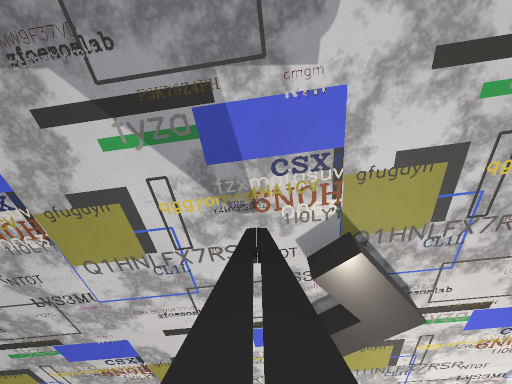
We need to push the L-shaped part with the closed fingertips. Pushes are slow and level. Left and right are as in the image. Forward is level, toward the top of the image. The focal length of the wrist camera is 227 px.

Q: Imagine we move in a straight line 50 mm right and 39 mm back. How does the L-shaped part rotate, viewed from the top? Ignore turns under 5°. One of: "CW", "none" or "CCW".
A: CW
